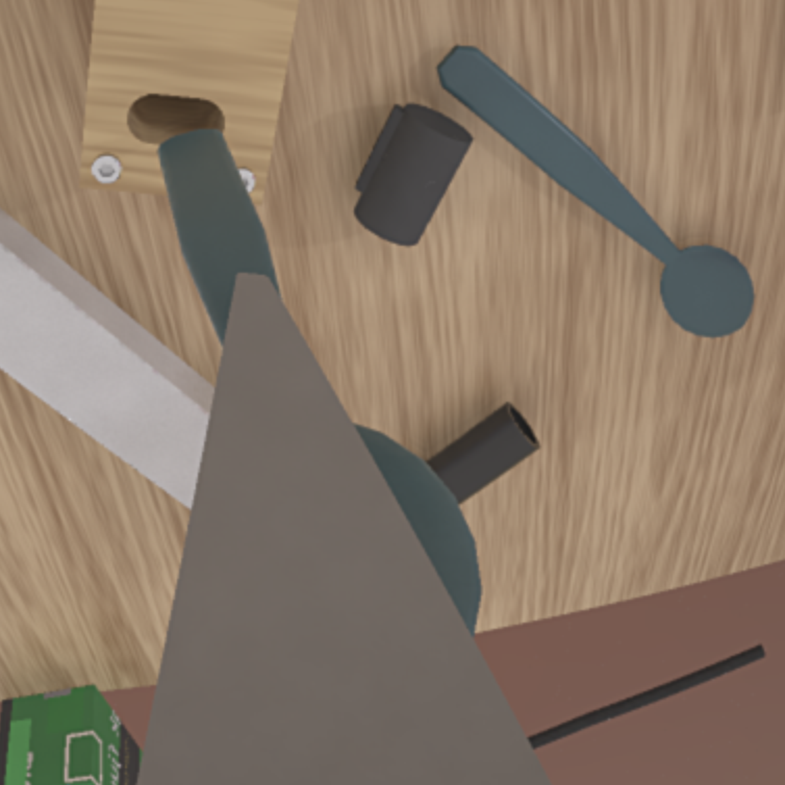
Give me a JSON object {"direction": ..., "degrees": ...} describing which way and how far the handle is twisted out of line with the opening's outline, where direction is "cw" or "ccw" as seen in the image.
{"direction": "ccw", "degrees": 21}
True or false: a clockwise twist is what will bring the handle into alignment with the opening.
True
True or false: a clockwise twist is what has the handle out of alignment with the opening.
False
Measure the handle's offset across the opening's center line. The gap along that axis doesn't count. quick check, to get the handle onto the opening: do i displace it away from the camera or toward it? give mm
toward the camera, 0.8 mm
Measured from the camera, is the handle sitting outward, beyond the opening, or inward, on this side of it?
Outward
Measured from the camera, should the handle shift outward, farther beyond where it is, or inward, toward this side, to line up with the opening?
Inward
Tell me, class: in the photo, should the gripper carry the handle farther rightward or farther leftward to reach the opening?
It should carry it farther leftward.
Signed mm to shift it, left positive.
2.3 mm
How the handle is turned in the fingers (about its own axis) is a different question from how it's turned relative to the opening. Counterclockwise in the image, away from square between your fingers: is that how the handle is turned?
Yes
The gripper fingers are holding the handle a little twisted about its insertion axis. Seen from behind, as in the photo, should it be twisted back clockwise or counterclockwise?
Clockwise
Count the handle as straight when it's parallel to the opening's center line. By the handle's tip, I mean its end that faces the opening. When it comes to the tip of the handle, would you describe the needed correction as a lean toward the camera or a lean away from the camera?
Toward
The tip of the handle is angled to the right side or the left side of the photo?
It is angled to the left side.
